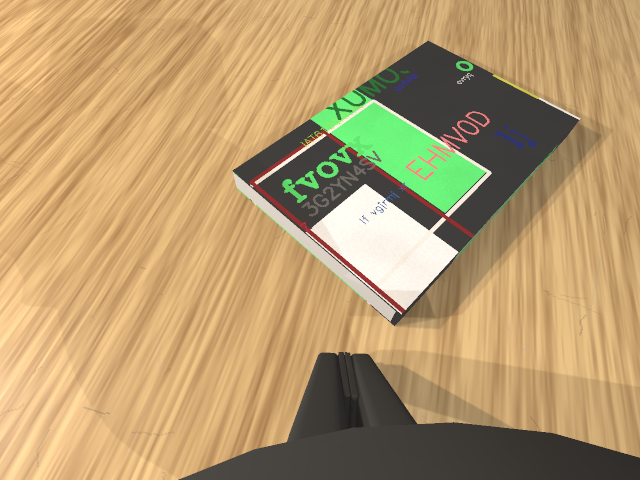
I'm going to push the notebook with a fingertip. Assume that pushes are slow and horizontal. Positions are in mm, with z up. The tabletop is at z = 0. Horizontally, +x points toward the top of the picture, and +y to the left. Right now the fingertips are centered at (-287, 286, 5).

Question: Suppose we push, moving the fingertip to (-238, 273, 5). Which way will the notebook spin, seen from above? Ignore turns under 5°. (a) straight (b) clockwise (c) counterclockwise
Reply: a
